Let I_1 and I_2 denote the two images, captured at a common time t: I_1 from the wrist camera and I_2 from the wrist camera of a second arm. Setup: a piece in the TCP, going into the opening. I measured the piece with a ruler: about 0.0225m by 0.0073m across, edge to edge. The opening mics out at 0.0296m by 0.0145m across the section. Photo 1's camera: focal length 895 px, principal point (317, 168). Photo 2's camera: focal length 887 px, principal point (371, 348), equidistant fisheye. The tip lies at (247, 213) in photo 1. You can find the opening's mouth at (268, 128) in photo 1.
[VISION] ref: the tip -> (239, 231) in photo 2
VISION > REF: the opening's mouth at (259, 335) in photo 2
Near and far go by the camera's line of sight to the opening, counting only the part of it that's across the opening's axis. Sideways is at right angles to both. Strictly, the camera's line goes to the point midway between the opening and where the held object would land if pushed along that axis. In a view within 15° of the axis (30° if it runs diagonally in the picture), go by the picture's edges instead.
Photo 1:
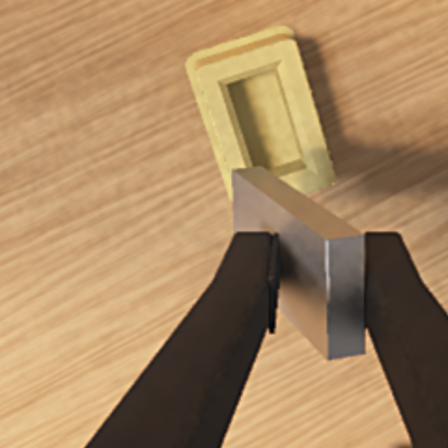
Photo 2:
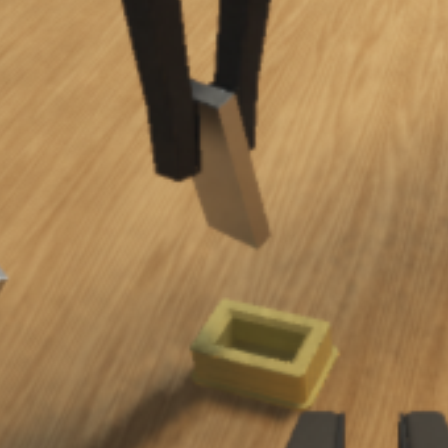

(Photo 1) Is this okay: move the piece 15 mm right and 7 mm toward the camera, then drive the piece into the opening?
Not yet. Swing the piece's tail end 10 degrees left, pivoting on its tip. Twist it 16 degrees counterclockwise, as seen from its tail end. Then make that move, and guide it straight in.
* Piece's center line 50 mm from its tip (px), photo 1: (324, 279)
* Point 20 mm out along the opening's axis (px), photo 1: (280, 145)
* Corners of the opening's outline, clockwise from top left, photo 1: (226, 85), (278, 68), (308, 169), (259, 186)
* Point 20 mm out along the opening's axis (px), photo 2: (252, 292)
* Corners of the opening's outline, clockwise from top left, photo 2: (230, 313), (306, 330), (290, 359), (213, 340)
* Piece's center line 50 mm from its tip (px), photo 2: (205, 118)
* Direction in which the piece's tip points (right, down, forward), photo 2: [0.09, 0.57, 0.82]
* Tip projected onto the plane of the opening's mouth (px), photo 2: (251, 305)
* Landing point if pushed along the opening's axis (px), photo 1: (232, 175)
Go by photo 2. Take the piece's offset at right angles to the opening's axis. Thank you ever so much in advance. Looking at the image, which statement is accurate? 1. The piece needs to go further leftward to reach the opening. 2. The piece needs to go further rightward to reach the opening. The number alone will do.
2
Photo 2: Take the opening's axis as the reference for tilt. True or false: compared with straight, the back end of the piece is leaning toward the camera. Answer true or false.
true
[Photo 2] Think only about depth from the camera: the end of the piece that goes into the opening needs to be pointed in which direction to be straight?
Toward the camera
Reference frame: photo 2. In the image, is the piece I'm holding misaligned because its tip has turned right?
Yes
